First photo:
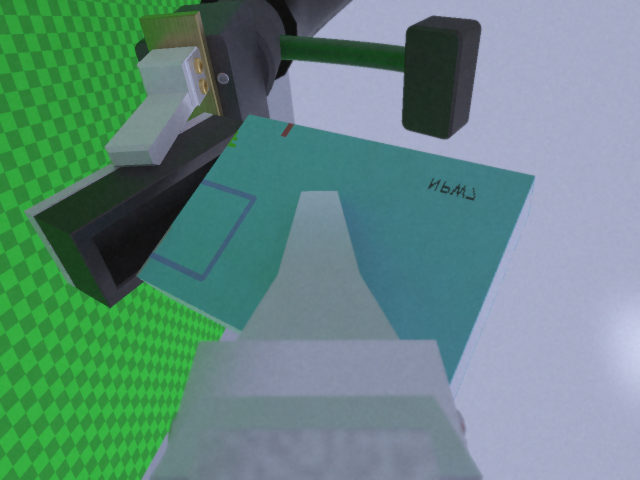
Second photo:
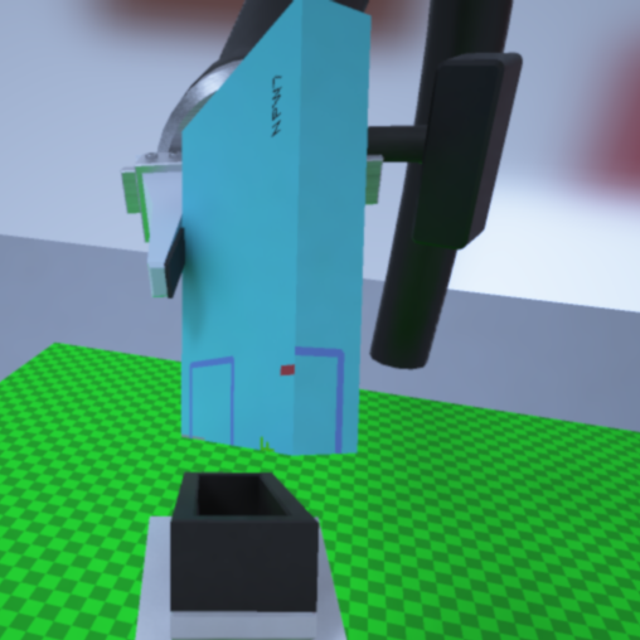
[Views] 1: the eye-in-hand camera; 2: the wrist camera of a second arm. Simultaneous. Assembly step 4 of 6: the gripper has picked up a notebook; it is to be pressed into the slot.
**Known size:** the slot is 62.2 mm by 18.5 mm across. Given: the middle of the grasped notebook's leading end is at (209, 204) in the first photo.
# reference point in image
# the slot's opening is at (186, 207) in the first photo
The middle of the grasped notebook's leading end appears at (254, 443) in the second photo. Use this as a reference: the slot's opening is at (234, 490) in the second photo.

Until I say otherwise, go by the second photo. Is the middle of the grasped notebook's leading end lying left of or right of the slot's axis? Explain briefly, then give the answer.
Leading end at (254, 443), slot at (234, 490)
Gap along the axis ≈ 11.9 mm
Pushed straight in, it lands at (253, 490)
Its miss has a component of 19.3 px right
Scale that way ≈ 3.97 px/mm
Offset = 19.3 / 3.97 = 4.9 mm
Answer: Right
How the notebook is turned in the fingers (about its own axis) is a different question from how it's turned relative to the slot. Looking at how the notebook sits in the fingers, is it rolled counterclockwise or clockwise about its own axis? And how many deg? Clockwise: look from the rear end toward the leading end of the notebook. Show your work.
Across its leading end, its midline runs from (226, 444) to (281, 442)
Square in the fingers, that would run from (223, 442) to (286, 443)
So it's rolled about 31° counterclockwise
Answer: Counterclockwise, 31 deg
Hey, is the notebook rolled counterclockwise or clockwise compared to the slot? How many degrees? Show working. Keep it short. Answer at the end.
Across its leading end, its midline runs from (226, 444) to (281, 442)
Matched to the slot, that would run from (223, 443) to (286, 443)
So it's rolled about 24° counterclockwise
Answer: Counterclockwise, 24 deg
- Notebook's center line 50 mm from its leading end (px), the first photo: (350, 254)
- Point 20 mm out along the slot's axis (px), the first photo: (232, 224)
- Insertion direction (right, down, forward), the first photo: [-0.83, -0.29, 0.47]
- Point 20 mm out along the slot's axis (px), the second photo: (235, 410)
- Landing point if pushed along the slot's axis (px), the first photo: (183, 194)
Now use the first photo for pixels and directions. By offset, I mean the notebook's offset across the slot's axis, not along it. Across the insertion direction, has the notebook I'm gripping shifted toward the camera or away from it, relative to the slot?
It has shifted toward the camera.
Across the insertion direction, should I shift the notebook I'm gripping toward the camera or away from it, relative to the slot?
I should shift it away from the camera.
